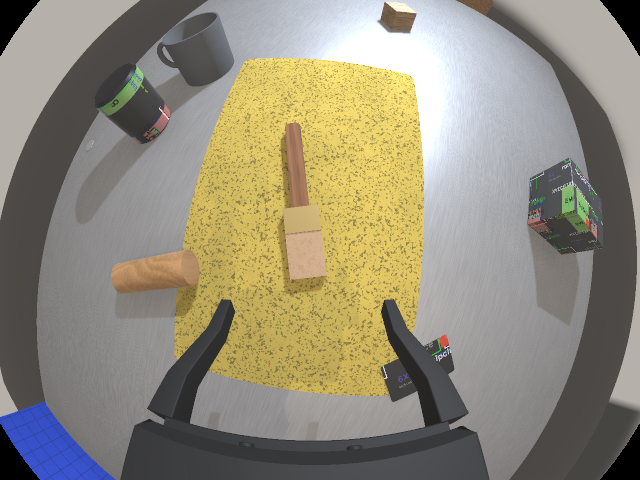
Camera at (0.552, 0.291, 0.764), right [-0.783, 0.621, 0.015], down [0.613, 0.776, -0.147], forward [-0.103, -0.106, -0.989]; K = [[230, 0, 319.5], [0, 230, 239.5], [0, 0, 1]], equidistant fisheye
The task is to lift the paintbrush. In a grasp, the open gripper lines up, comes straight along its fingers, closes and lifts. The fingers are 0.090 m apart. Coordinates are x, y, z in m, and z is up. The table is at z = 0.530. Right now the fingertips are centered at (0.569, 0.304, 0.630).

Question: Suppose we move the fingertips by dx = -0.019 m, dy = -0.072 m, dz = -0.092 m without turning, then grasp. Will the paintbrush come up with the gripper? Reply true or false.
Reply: true

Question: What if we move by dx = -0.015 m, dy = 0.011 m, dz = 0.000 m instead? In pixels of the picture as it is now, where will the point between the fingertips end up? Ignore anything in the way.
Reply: (338, 308)

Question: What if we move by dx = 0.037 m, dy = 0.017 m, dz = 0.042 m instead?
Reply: (262, 397)

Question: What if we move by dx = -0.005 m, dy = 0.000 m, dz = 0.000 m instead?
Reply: (313, 303)
